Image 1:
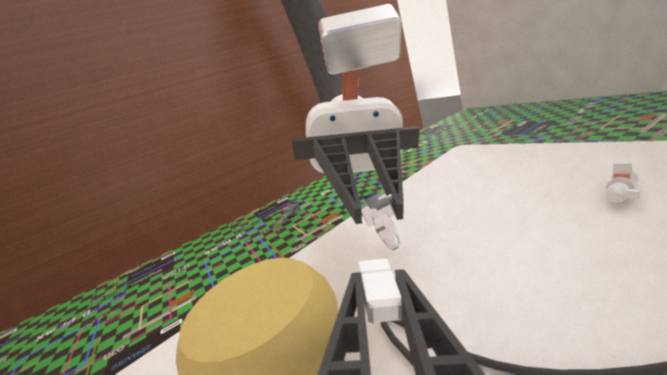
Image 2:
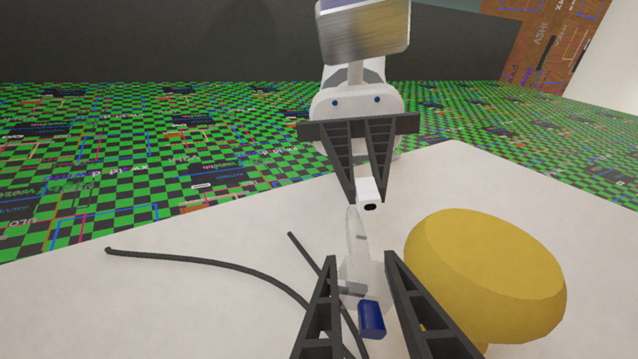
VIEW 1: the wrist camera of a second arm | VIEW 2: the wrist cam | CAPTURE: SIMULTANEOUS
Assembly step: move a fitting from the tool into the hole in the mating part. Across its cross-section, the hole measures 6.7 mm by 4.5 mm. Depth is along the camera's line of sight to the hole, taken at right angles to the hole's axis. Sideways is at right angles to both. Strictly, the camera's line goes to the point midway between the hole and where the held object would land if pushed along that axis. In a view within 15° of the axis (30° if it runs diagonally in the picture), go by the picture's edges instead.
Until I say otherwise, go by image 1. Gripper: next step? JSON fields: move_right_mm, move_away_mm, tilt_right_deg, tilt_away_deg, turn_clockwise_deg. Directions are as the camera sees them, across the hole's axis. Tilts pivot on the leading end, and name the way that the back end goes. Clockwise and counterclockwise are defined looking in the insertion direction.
{"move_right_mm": -11.1, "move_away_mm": 2.6, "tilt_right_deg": 1, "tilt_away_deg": -2, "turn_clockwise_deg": -22}
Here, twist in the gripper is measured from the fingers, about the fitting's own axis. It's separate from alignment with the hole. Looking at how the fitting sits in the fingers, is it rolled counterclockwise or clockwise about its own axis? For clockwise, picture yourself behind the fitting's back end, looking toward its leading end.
Clockwise
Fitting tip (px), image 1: (394, 247)
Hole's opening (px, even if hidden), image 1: (373, 270)
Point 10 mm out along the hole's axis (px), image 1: (369, 256)
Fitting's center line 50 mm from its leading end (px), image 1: (374, 204)
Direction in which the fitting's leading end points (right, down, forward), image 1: [0.05, 0.30, -0.95]
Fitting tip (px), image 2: (351, 207)
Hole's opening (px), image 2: (370, 207)
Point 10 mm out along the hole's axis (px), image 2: (373, 219)
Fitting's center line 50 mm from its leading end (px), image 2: (366, 299)
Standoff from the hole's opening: 6 mm
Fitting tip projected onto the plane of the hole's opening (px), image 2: (350, 200)
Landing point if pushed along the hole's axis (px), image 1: (398, 255)
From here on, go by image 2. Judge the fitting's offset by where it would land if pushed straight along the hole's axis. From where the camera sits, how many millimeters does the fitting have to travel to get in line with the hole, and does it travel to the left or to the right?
9 mm, to the right
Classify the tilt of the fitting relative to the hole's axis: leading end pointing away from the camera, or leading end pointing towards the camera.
Towards
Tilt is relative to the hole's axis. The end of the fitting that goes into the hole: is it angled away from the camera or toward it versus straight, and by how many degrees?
Toward the camera, 2.0°
